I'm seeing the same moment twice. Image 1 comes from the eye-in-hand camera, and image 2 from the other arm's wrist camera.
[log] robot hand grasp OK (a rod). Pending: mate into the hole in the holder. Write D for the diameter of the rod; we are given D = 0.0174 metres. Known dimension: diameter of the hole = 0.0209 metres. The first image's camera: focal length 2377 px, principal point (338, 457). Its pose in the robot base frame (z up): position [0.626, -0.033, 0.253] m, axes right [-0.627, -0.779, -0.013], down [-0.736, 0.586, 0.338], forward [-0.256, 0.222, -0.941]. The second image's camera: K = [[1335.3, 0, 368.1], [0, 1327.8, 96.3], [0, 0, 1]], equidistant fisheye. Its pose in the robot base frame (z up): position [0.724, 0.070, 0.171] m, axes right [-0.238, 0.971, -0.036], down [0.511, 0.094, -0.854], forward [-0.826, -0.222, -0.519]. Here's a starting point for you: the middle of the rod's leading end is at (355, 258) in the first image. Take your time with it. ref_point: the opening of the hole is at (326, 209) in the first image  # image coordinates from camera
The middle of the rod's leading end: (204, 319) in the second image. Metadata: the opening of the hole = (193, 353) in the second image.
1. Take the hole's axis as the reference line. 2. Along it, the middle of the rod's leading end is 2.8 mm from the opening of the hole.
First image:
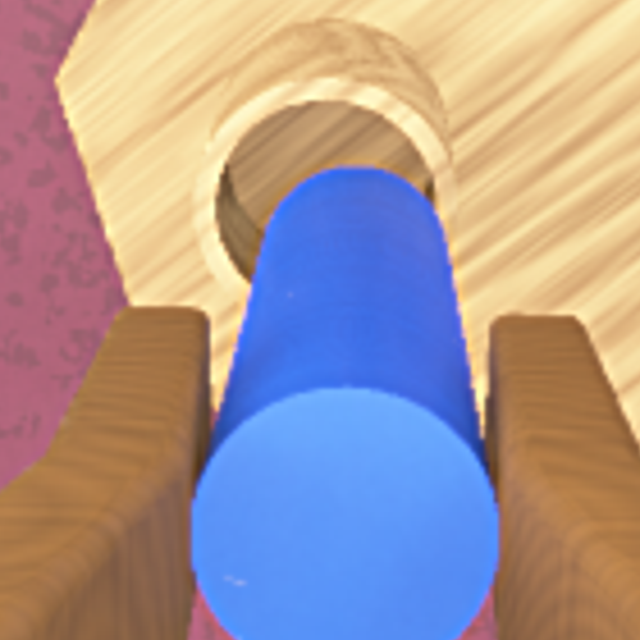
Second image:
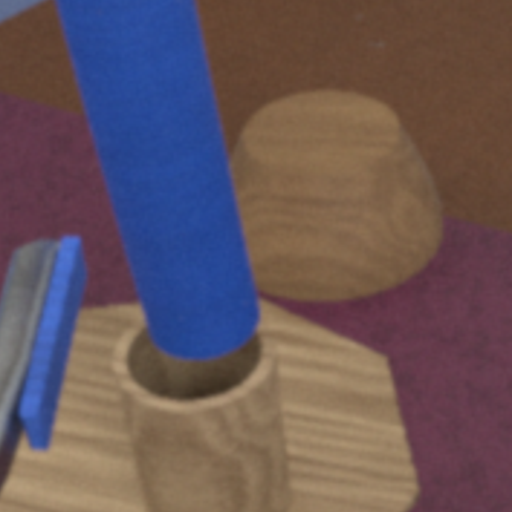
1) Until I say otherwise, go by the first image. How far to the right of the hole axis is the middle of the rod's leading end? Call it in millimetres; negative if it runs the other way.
2.8

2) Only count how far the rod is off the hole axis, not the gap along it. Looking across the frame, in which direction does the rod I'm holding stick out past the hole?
To the right.

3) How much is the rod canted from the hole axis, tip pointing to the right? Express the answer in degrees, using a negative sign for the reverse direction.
0

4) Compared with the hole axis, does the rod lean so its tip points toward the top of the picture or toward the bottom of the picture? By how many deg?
down, 5°

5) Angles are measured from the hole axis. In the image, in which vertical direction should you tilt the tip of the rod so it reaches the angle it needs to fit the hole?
Up

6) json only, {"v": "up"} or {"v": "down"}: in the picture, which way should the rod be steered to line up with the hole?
{"v": "up"}

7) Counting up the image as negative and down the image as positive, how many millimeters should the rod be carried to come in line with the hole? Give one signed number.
-4.0 mm
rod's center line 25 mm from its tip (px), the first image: (353, 310)
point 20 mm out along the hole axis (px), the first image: (321, 265)
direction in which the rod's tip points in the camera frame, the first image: [0.01, -0.25, 0.97]
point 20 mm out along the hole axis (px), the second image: (177, 250)
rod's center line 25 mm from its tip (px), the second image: (172, 192)
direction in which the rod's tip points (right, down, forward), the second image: [0.11, 0.82, 0.56]
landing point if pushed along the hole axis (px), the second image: (206, 333)
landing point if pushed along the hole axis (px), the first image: (355, 250)

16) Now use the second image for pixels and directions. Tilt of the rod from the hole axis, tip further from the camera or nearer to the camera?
further

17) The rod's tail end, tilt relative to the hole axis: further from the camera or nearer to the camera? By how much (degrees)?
nearer, 2°

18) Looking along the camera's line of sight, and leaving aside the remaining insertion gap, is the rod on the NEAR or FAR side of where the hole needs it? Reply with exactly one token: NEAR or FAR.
FAR

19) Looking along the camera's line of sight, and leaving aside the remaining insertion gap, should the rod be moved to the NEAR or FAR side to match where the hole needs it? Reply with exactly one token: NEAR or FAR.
NEAR
